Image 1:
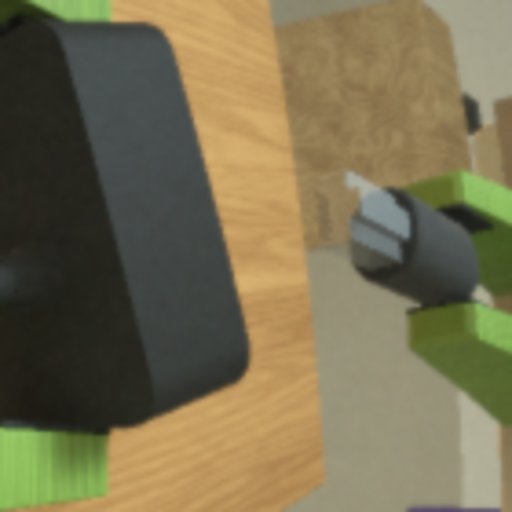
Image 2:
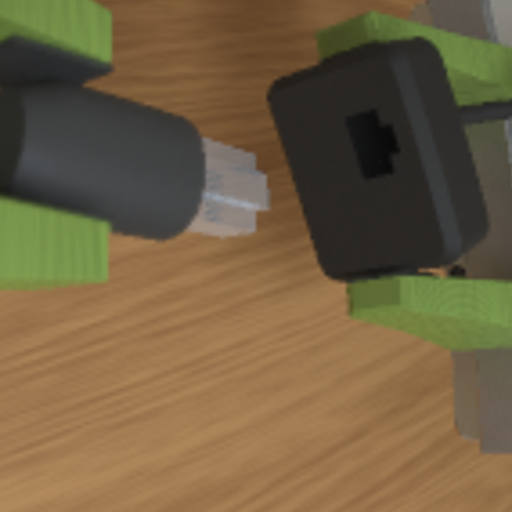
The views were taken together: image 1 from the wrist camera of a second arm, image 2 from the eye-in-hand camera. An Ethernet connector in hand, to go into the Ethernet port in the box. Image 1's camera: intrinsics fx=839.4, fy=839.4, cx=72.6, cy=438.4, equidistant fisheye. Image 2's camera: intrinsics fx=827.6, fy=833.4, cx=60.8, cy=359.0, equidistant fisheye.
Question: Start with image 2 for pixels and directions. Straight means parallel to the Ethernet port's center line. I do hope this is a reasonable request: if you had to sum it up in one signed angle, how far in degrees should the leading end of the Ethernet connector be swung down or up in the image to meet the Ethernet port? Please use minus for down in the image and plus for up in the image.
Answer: +23.2°

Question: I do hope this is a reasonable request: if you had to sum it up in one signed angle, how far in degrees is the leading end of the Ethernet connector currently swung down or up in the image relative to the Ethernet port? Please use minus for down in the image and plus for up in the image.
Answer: -23.2°
